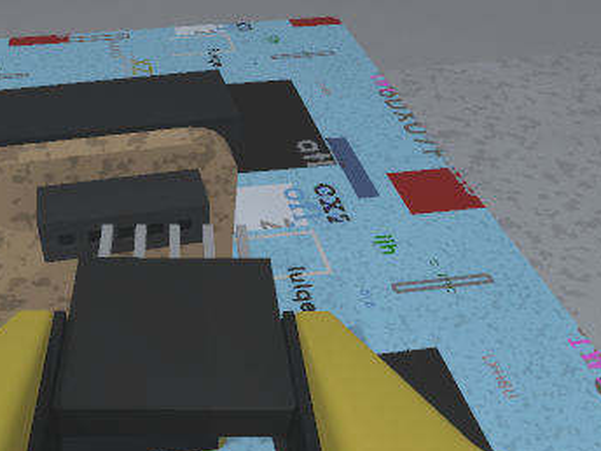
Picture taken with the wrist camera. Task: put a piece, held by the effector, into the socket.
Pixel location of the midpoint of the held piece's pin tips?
[174, 228]
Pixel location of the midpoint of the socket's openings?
[126, 233]
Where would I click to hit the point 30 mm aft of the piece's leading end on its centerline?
[174, 403]
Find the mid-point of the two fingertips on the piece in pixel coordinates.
[174, 337]
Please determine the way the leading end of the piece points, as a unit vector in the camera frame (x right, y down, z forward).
[0.00, -0.61, 0.79]
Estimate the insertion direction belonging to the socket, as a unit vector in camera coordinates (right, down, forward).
[-0.17, -0.62, 0.76]
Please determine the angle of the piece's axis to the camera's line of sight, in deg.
42 degrees
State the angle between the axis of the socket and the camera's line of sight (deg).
44 degrees
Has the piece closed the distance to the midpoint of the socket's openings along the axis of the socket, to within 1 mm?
no
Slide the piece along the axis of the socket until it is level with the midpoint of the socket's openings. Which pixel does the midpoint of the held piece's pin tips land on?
[164, 187]
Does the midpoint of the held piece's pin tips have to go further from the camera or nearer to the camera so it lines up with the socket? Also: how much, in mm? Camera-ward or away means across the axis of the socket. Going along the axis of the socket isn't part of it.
further, 9 mm
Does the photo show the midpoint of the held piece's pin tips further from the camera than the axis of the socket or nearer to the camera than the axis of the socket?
nearer
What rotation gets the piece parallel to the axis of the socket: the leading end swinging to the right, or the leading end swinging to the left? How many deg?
left, 9 degrees
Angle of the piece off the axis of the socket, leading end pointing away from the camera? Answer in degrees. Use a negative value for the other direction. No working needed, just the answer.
3
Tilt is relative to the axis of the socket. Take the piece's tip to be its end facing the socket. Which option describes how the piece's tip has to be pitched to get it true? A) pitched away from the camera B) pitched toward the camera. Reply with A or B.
B
